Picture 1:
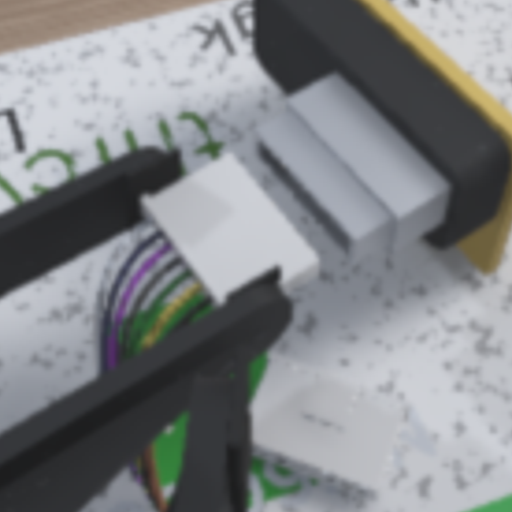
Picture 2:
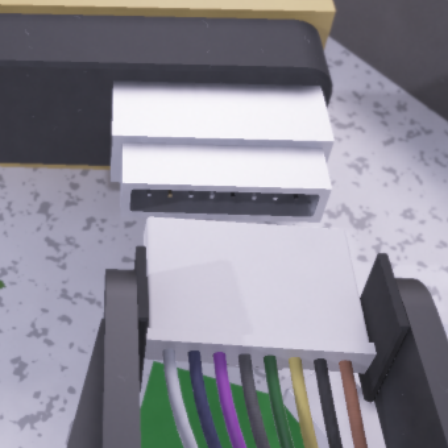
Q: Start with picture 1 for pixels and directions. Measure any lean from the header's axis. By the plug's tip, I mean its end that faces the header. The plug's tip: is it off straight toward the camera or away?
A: Toward, by 3°.
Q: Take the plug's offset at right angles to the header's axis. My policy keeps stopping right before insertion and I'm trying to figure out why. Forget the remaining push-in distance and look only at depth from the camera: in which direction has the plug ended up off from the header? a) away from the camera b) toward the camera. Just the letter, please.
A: b
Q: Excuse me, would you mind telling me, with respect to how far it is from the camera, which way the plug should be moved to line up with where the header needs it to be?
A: Farther from the camera
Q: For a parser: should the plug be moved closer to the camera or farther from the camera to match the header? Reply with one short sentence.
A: It should be moved farther from the camera.
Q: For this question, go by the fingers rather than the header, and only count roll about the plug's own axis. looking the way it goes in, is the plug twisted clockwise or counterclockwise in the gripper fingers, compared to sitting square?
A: clockwise
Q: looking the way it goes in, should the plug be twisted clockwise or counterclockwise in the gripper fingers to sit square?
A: counterclockwise
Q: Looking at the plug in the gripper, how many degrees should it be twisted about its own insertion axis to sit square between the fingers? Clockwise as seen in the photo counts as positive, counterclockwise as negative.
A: -3°
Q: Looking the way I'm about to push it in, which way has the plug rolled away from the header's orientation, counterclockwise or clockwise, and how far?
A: Clockwise, 3°.
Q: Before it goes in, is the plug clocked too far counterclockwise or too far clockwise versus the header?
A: clockwise
